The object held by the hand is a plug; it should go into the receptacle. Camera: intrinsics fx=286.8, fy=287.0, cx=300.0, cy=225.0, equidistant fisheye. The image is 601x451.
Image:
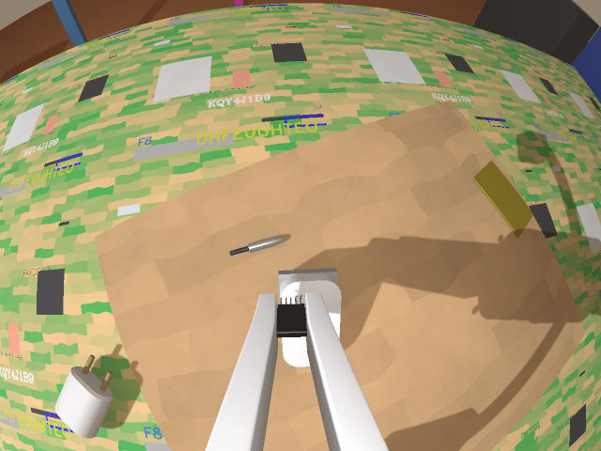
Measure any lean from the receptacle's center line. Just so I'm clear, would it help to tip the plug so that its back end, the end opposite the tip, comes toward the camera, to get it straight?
Yes

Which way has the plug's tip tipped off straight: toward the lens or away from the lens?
Toward the lens, by 11°.

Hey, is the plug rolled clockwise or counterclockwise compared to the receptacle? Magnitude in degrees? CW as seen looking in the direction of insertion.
0°

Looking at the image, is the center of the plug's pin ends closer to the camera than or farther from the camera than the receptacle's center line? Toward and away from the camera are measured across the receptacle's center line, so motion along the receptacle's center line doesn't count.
Closer

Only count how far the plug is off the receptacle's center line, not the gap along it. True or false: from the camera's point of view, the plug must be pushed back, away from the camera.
True

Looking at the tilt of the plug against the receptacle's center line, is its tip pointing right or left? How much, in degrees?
Right, 5°

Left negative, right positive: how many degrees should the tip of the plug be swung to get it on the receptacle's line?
-5°

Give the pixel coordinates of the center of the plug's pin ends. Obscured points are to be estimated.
[290, 297]

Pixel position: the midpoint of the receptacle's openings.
[305, 296]

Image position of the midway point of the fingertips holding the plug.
[291, 311]

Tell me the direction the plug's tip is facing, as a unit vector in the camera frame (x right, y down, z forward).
[-0.04, -0.39, 0.92]

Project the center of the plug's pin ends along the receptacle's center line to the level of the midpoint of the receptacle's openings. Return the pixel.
[289, 291]

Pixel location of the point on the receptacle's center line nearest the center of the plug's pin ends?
[307, 302]
